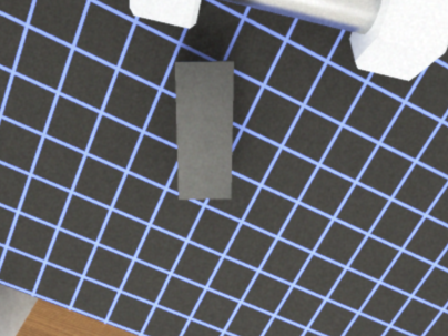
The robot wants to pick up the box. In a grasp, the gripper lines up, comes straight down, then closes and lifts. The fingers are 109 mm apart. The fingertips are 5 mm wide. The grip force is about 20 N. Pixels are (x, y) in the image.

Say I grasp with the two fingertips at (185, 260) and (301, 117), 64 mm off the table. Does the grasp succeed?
No
